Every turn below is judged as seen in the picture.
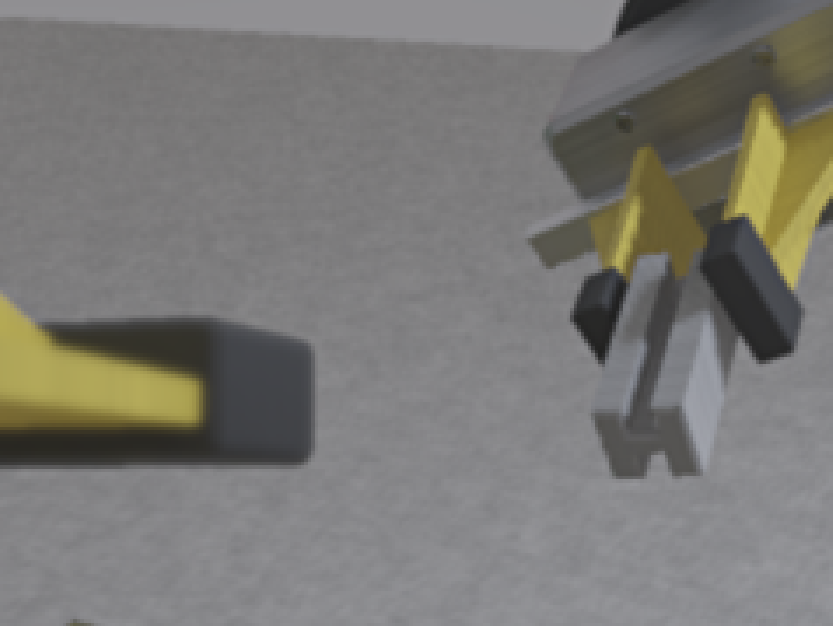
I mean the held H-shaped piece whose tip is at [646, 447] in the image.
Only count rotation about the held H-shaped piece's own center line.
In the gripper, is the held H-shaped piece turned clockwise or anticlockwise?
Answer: clockwise
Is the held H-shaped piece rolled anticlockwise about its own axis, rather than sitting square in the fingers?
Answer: no
